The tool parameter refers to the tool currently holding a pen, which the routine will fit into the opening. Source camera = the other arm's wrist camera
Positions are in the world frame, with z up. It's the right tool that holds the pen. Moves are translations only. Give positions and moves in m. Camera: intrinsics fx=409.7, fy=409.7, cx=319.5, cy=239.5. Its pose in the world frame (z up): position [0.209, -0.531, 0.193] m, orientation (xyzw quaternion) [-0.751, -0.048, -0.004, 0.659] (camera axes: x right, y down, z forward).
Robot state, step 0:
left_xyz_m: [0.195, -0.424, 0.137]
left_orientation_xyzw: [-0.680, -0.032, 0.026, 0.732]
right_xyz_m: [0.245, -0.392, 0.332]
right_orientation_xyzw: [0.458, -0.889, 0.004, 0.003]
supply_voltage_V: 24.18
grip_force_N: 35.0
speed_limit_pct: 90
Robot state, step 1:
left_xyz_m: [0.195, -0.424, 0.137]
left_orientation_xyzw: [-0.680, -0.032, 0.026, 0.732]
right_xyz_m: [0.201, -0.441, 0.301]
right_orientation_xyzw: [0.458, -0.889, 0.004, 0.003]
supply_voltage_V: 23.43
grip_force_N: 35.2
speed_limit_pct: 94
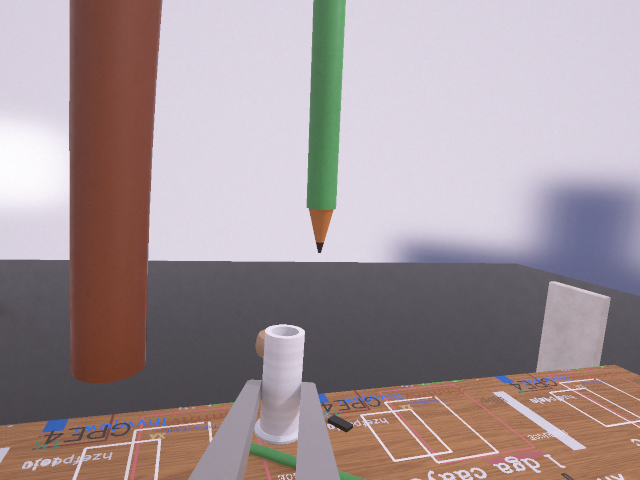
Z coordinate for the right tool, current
0.301 m
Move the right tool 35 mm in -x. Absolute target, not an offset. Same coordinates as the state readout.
[0.166, -0.441, 0.301]
